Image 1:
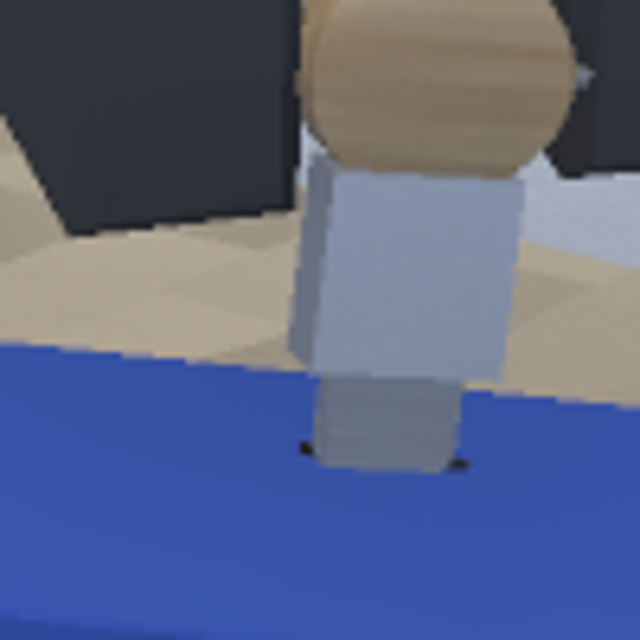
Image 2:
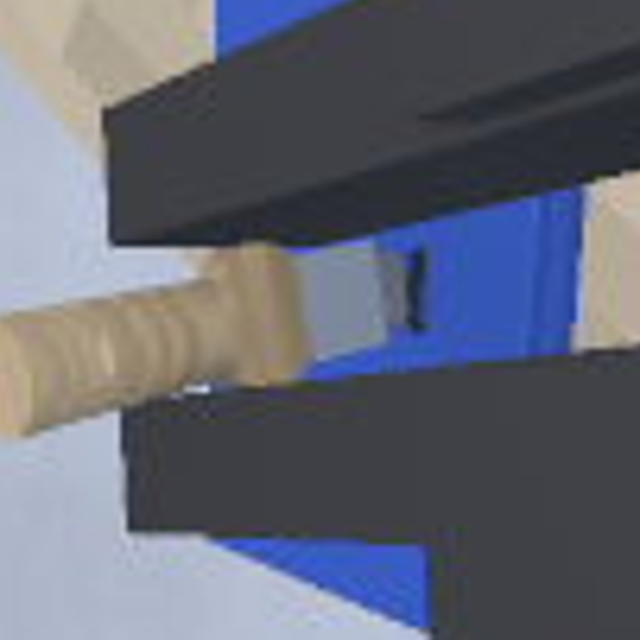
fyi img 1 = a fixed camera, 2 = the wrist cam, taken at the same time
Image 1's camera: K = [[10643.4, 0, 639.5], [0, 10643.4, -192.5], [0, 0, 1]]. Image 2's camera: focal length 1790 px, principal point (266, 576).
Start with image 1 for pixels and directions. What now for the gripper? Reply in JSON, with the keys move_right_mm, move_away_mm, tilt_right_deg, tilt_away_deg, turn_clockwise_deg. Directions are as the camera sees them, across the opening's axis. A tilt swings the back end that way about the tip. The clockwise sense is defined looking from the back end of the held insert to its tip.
{"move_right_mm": 0.1, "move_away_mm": 2.8, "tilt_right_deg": -1, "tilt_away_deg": -3, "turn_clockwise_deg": 16}

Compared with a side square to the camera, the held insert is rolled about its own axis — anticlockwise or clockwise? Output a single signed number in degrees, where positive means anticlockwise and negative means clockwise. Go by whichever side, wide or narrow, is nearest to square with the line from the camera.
17.8
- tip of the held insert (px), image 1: (381, 465)
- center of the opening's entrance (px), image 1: (383, 456)
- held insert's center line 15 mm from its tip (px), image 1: (414, 200)
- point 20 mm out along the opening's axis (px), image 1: (423, 107)
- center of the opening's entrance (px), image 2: (418, 292)
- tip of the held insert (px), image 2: (397, 286)
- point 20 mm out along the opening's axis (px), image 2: (283, 318)
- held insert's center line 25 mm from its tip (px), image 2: (235, 324)
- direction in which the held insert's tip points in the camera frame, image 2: [0.70, -0.26, 0.66]
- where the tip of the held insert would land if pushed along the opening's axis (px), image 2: (399, 285)
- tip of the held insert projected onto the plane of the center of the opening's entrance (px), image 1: (380, 470)
